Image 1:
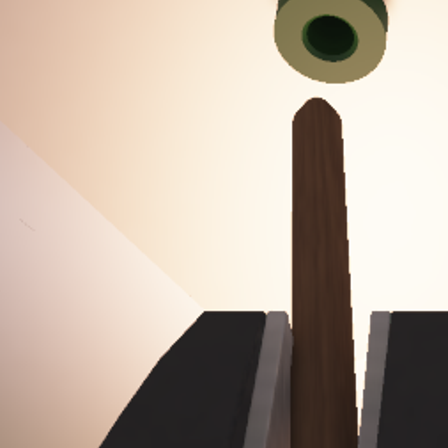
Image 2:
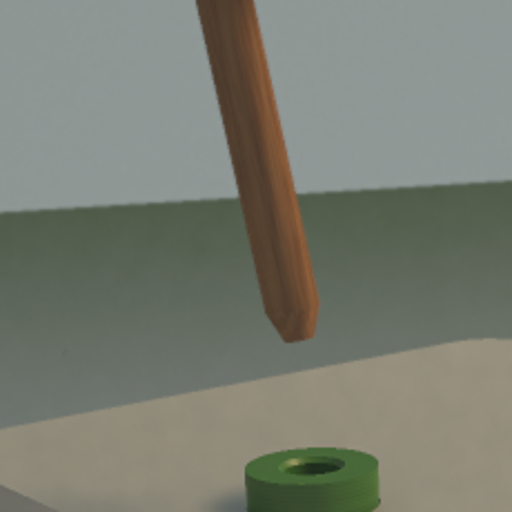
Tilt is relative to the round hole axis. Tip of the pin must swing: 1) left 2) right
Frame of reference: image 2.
1

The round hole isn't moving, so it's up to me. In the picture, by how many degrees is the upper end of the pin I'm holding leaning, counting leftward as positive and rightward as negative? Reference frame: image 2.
9°

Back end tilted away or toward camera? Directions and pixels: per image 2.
away

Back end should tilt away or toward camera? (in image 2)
toward

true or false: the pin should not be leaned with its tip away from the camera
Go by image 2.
false
